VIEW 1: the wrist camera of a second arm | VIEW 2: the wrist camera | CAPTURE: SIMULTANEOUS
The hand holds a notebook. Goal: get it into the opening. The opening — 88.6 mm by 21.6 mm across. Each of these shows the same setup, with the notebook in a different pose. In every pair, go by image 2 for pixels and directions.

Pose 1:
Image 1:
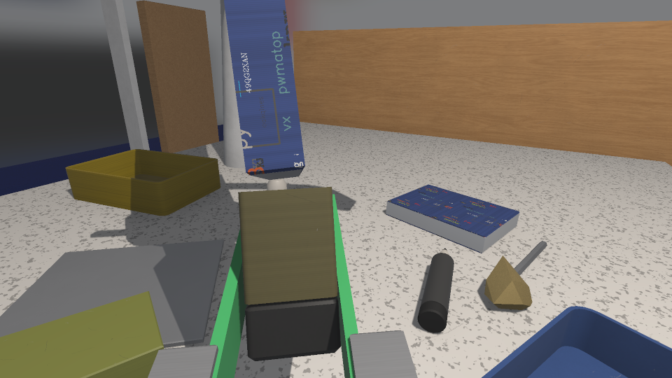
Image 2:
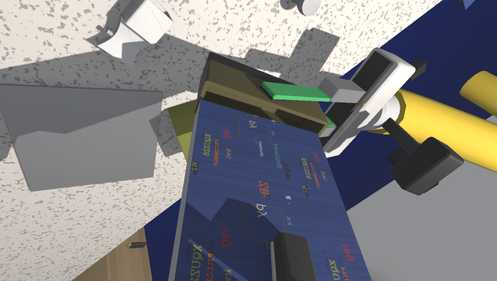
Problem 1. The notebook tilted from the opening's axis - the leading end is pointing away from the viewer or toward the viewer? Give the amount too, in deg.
toward, 4°
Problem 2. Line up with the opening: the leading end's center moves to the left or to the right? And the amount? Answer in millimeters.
right, 5.3 mm
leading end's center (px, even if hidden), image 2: [258, 126]
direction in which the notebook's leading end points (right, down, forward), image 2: [-0.05, -0.70, 0.71]
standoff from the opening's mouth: 6.0 mm

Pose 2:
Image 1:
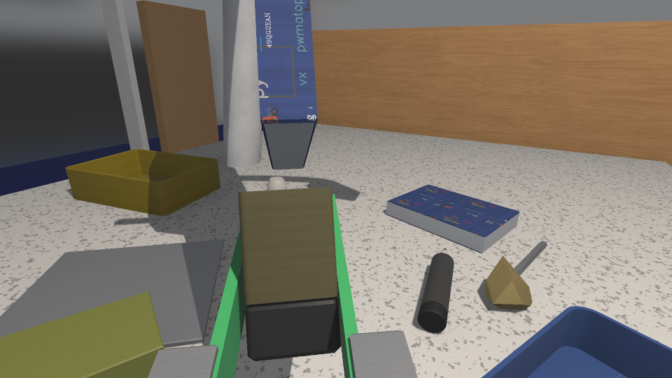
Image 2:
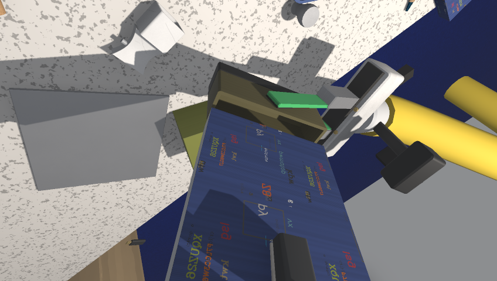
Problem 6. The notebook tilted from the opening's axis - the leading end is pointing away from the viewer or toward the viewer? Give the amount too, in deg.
away, 4°
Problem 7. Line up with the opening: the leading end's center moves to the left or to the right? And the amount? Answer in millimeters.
right, 5.2 mm
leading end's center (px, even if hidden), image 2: [265, 136]
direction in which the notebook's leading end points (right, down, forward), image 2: [0.01, -0.63, 0.78]
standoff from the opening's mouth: 16.4 mm

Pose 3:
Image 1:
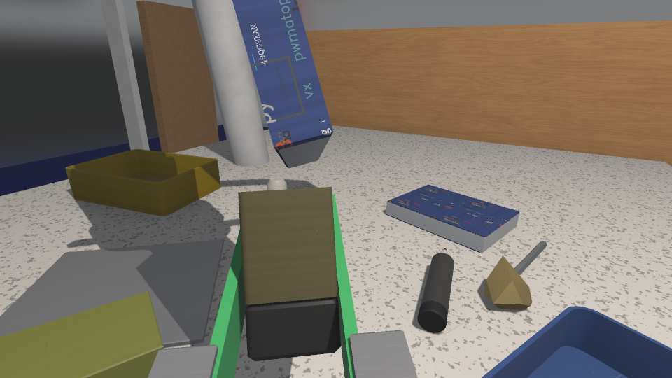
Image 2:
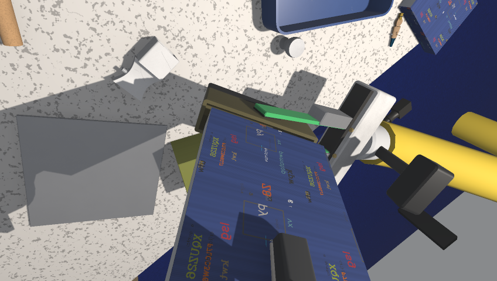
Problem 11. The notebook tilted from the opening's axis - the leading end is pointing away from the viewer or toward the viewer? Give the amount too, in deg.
toward, 10°
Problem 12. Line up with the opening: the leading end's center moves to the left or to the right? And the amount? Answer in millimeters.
left, 4.9 mm
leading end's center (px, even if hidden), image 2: [265, 136]
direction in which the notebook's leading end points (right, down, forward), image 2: [0.01, -0.63, 0.78]
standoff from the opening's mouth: 13.4 mm

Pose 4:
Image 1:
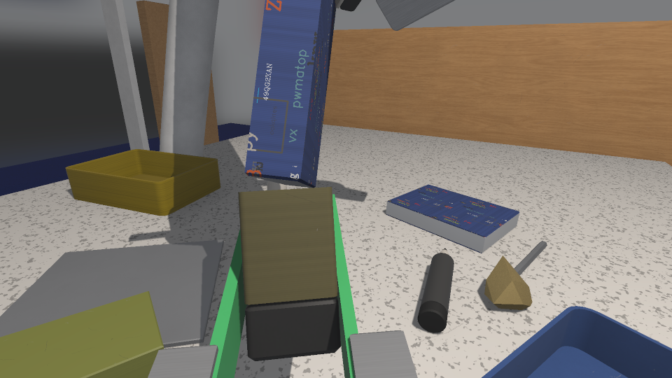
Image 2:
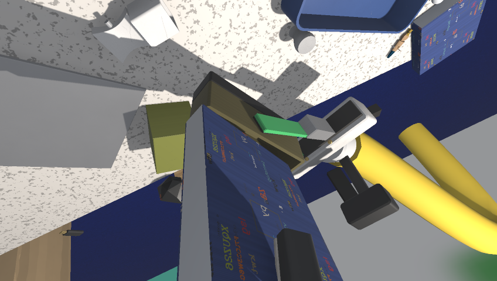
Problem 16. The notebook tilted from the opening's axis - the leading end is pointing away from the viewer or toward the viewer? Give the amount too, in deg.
away, 8°
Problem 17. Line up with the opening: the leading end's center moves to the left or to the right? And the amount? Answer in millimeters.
right, 6.7 mm
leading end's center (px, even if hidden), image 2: [241, 145]
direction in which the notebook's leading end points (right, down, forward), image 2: [-0.18, -0.56, 0.81]
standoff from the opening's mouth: 2.7 mm

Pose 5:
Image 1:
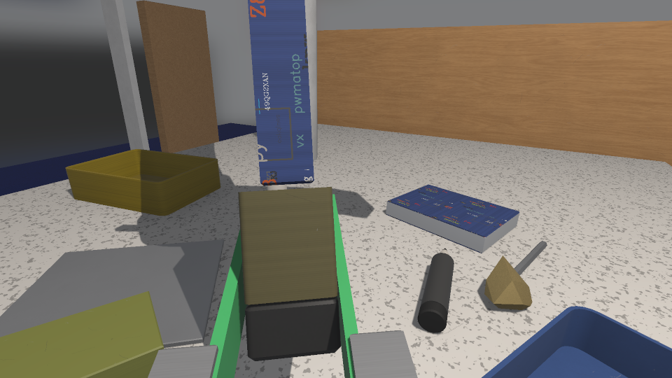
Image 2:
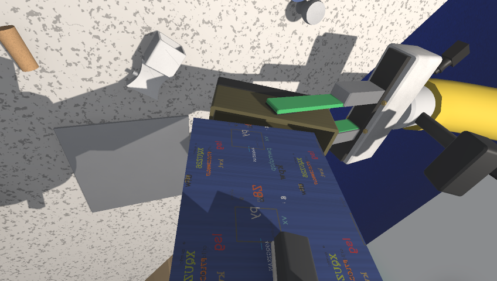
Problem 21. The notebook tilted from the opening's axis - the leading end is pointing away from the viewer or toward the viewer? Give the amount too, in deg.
toward, 2°
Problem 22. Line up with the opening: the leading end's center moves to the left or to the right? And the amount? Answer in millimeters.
right, 13.5 mm
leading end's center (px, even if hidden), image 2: [253, 134]
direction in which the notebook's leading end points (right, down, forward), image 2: [-0.08, -0.64, 0.76]
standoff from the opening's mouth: 5.8 mm

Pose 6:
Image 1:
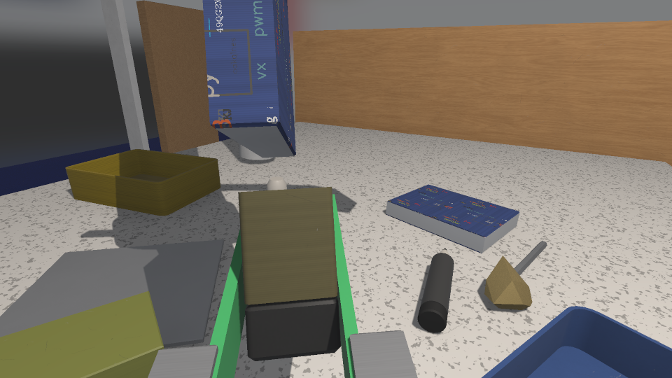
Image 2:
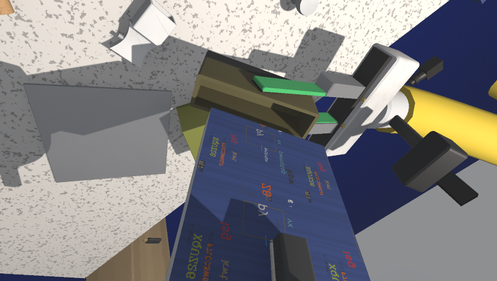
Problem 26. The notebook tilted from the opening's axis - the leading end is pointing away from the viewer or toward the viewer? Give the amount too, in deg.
0°
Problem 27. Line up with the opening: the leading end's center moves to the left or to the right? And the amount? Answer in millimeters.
left, 6.2 mm
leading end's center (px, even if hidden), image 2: [265, 136]
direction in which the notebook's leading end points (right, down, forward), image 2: [0.01, -0.63, 0.78]
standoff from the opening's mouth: 17.1 mm
